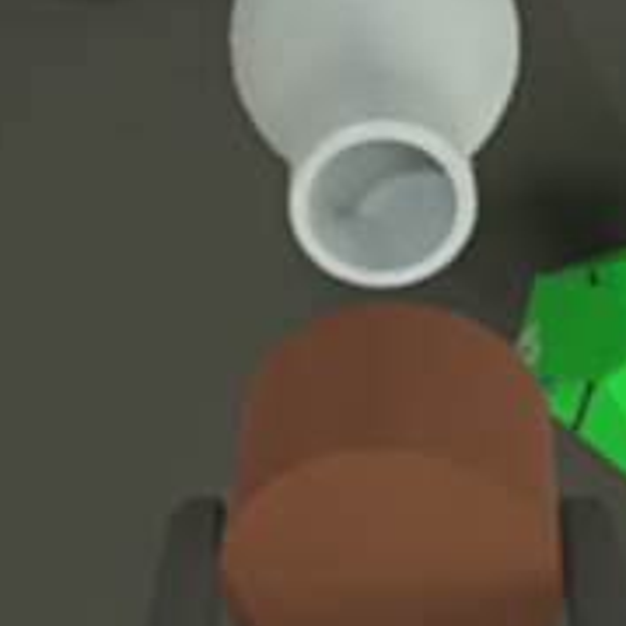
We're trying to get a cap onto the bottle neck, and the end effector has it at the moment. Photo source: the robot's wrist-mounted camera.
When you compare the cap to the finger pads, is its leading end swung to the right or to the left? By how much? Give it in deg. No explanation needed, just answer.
Right, 4°

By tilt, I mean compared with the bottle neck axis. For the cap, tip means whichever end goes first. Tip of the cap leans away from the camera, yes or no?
No

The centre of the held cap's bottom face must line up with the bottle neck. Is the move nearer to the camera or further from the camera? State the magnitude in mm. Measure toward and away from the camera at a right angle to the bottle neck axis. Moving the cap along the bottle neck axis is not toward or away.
Further, 4.0 mm

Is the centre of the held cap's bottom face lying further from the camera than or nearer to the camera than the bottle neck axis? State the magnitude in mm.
Nearer, 4.0 mm

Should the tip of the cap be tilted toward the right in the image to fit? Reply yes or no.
no

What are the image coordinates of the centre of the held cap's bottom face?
[396, 425]

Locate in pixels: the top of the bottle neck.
[382, 206]

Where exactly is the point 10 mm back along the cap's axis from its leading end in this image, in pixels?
[392, 509]

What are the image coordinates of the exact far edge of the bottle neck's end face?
[386, 284]

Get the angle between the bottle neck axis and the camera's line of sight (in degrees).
29°

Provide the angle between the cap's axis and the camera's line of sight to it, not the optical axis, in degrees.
42°

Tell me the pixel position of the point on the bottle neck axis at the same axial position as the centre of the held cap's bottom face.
[394, 463]
